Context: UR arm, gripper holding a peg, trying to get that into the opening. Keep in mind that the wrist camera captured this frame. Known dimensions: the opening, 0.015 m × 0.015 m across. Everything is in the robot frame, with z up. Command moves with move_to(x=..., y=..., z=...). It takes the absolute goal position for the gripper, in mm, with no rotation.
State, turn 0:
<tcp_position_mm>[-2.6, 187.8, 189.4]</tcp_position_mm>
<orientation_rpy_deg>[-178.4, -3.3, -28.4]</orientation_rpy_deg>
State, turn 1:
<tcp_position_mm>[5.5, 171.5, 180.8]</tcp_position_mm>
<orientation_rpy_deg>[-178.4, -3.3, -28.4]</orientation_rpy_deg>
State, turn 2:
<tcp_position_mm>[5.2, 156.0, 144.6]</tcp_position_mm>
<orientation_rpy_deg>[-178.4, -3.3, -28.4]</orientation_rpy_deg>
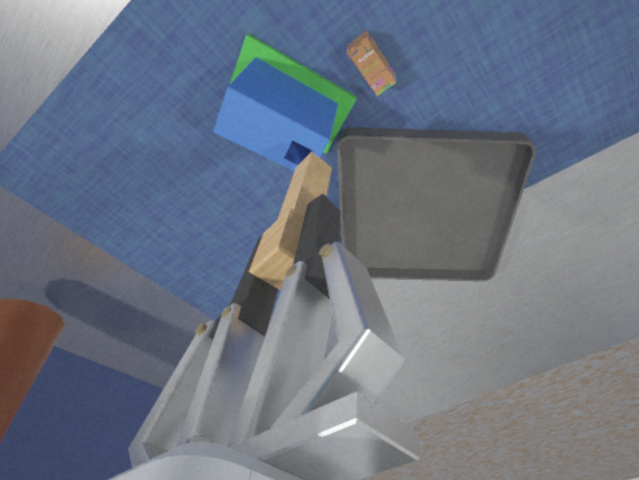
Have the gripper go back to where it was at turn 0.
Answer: move_to(x=-2.6, y=187.8, z=189.4)

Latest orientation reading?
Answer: [-178.4, -3.3, -28.4]
